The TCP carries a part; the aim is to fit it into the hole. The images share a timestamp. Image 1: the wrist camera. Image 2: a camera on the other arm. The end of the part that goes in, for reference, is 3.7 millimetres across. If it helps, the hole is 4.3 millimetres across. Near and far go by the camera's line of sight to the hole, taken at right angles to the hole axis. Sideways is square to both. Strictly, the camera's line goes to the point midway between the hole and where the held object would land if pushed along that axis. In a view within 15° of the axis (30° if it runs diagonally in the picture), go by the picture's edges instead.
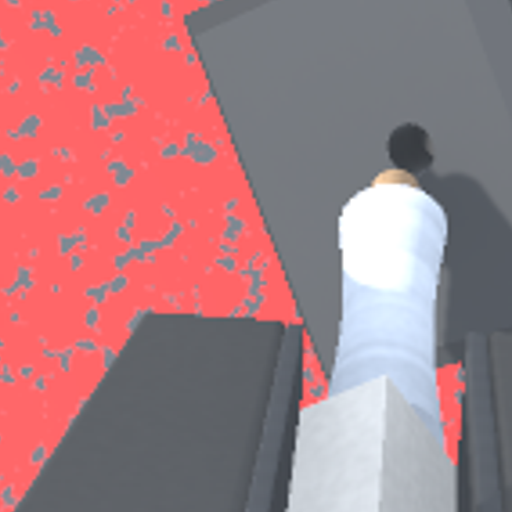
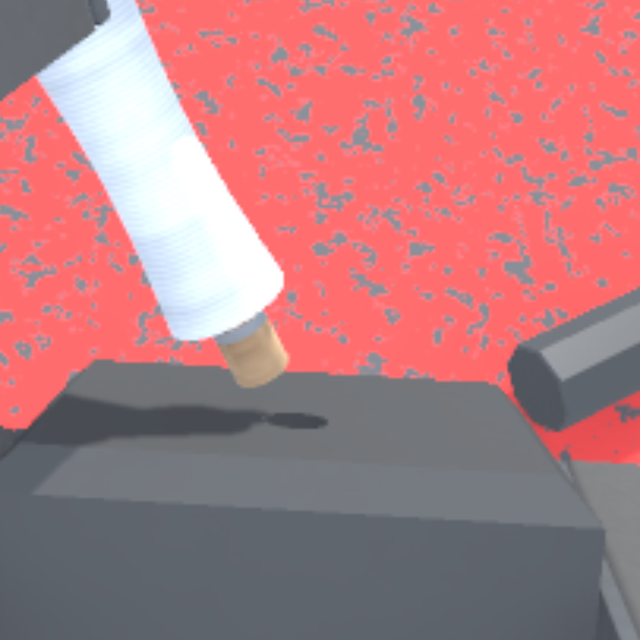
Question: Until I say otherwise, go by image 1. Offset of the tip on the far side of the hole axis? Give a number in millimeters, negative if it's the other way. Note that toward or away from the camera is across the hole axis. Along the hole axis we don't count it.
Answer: +0.9
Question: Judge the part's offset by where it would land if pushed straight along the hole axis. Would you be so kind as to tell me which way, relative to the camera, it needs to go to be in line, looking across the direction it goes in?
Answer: Toward the camera
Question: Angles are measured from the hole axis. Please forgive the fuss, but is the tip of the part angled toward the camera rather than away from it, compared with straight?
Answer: No
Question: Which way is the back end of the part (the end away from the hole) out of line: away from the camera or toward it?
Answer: Toward it
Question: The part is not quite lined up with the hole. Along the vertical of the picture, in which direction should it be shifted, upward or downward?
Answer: Upward
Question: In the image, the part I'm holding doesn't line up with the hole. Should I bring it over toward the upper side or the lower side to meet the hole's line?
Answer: upper
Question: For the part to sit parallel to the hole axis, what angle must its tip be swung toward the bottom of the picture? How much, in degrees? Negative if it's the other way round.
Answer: +29
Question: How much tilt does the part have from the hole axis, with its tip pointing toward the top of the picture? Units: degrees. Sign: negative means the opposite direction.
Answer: +29
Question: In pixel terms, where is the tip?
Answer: (395, 188)
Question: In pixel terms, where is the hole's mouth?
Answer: (410, 149)
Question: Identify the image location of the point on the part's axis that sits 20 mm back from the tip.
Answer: (385, 357)
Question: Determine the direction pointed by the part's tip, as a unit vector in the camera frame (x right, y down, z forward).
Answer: [0.01, -0.55, 0.83]
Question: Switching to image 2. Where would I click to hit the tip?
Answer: (263, 371)
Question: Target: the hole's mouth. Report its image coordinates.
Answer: (296, 420)
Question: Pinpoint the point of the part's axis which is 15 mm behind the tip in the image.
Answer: (156, 173)
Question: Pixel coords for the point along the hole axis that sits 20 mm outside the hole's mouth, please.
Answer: (314, 108)
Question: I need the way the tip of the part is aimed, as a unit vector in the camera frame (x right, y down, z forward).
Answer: [0.42, 0.81, 0.40]
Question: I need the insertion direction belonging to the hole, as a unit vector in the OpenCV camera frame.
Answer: [-0.06, 0.98, 0.17]
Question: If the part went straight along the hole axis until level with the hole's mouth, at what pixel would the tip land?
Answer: (261, 415)
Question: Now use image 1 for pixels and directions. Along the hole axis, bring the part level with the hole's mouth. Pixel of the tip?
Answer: (414, 179)
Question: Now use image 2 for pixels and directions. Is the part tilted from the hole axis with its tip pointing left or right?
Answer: Right
